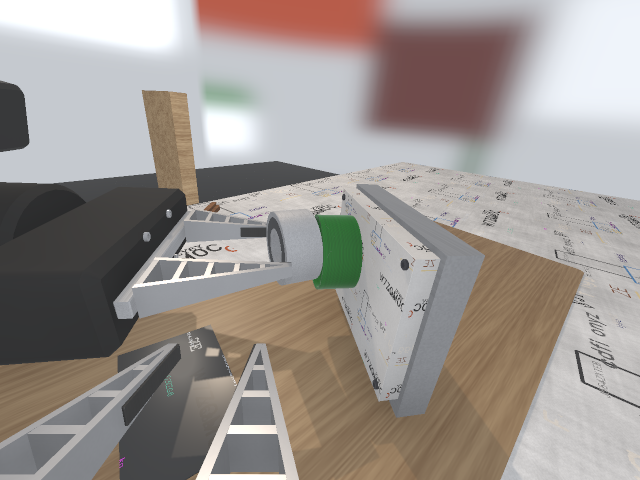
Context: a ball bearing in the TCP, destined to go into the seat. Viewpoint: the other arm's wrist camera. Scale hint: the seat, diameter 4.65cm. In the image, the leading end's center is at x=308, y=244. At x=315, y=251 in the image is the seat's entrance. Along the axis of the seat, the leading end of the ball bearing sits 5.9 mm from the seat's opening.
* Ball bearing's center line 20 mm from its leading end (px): x=278, y=248
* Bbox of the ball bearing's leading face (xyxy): [296, 208, 323, 279]
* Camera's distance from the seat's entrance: 18.0 cm
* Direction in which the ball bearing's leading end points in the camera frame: [0.91, -0.12, 0.40]
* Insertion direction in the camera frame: [0.98, 0.00, 0.19]
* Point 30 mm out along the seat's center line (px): x=270, y=252
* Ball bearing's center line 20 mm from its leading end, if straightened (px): x=277, y=244
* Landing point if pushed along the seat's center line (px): x=316, y=244
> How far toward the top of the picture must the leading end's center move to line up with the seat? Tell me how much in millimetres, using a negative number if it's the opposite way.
-5
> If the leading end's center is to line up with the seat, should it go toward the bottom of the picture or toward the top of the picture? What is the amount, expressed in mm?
Down, 5 mm
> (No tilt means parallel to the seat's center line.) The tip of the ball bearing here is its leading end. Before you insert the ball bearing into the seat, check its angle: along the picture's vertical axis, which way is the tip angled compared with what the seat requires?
Up
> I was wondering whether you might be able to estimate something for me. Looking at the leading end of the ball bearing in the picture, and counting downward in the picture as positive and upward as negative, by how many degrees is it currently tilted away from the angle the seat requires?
-7°
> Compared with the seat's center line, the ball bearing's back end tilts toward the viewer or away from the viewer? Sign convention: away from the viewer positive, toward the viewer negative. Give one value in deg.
-12
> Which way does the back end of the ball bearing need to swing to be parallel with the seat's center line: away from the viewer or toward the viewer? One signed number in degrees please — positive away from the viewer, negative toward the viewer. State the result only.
12
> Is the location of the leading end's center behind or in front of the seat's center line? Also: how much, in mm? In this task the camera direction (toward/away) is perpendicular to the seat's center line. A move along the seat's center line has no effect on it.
Hard to tell from this view: somewhere between 12 mm in front and 4 mm behind. I'd look again from closer, or from another side.
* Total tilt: 14°
